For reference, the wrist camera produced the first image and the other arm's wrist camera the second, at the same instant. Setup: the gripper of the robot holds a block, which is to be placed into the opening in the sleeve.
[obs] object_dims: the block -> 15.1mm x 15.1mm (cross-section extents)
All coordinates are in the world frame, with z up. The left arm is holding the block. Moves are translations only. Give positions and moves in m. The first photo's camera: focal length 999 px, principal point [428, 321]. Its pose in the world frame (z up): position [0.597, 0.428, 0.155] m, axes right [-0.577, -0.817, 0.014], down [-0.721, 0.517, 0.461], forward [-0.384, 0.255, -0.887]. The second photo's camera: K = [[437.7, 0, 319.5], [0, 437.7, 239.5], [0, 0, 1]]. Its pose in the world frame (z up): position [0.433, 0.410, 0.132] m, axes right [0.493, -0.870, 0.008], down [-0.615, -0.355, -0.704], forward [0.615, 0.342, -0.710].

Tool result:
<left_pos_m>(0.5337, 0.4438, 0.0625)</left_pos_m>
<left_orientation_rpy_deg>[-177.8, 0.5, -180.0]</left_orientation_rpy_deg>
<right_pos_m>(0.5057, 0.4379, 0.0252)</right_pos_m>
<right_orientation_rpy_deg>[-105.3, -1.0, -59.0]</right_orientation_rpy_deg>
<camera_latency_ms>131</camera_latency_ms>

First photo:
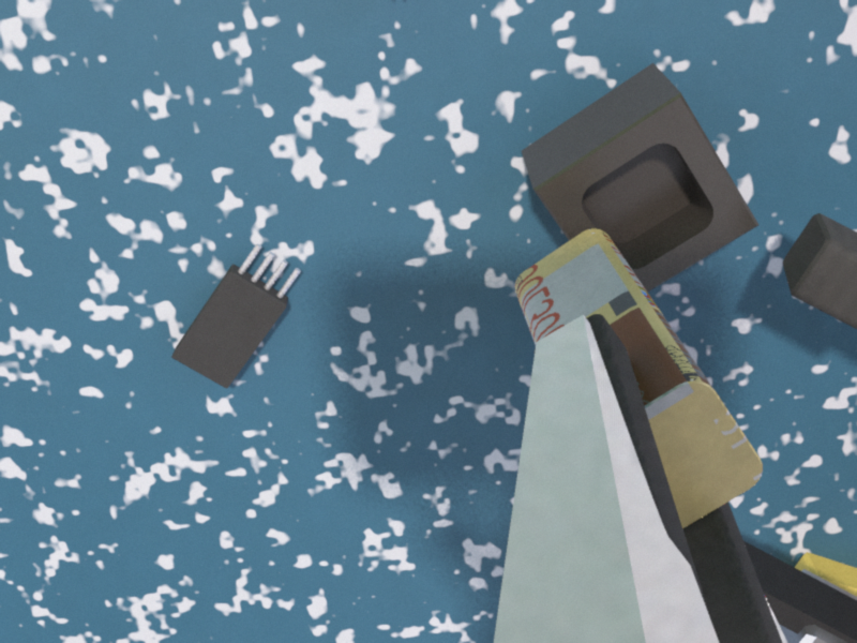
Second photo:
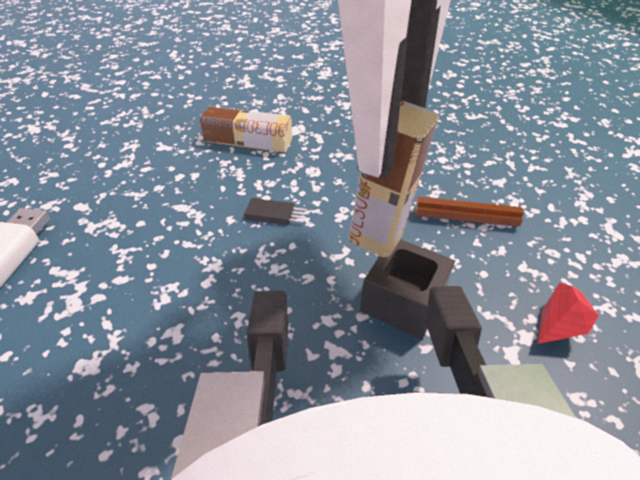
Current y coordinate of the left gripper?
0.4438 m
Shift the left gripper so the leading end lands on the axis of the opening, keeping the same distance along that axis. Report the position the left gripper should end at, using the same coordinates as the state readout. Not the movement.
(0.5347, 0.4300, 0.0625)
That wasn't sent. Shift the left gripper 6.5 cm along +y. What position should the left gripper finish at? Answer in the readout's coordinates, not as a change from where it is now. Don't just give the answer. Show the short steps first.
Now at (0.5337, 0.4438, 0.0625)
Move by (0.0000, 0.0650, 0.0000)
x: 0.5337 + 0.0000 = 0.5337
y: 0.4438 + 0.0650 = 0.5088
z: 0.0625 + 0.0000 = 0.0625
=> (0.5337, 0.5088, 0.0625)
